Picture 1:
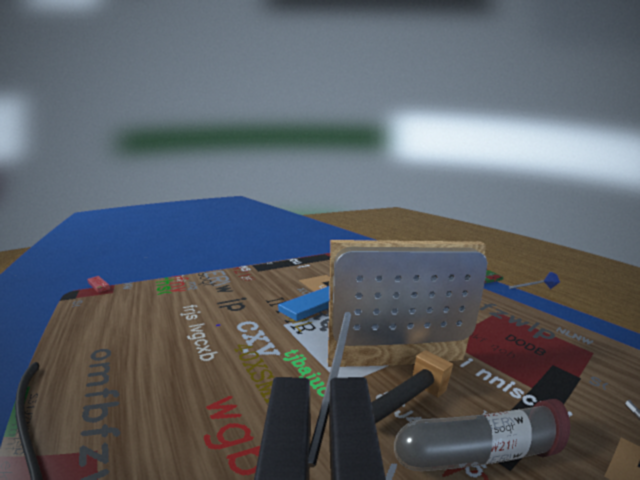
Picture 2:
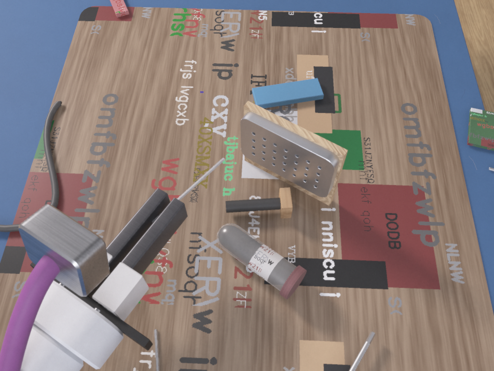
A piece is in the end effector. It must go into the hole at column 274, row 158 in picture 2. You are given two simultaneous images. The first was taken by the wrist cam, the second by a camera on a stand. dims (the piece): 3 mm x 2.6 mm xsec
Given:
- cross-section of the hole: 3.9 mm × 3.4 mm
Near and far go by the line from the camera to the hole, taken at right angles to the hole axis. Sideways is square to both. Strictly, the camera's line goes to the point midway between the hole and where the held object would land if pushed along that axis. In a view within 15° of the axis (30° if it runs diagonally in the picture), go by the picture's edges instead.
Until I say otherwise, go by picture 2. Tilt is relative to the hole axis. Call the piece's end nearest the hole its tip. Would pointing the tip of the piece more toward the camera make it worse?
Yes
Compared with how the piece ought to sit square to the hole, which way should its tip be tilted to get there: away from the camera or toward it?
Away from the camera
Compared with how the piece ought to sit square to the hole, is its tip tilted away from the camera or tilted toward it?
Toward it
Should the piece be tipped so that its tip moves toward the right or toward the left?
Its tip should move toward the left.
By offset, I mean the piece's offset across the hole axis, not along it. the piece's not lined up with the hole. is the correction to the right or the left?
to the right
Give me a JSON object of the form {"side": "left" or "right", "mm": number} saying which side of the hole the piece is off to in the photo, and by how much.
{"side": "left", "mm": 35.1}
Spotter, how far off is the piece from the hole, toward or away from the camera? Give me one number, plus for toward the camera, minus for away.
+4.4 mm
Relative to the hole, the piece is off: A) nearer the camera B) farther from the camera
A
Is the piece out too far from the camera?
No
